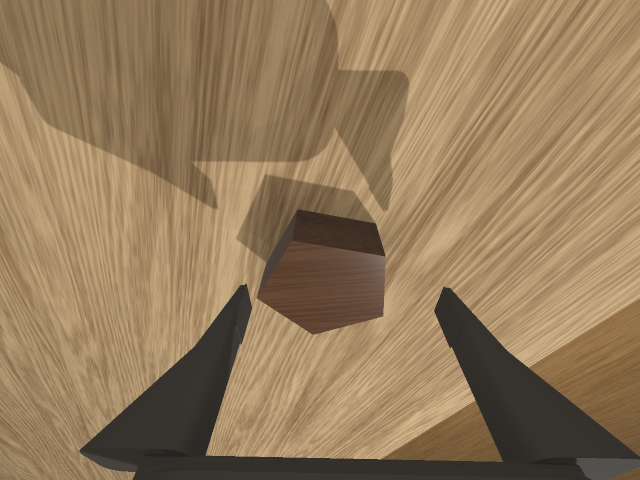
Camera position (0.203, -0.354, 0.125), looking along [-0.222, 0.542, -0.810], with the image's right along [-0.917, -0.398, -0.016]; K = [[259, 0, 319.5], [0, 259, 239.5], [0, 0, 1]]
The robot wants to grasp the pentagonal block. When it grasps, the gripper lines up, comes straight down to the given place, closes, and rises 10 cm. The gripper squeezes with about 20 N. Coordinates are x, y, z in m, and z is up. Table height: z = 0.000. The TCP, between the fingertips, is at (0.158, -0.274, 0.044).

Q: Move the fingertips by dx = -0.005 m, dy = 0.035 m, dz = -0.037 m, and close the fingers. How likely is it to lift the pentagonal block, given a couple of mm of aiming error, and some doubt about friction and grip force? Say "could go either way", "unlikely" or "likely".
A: likely
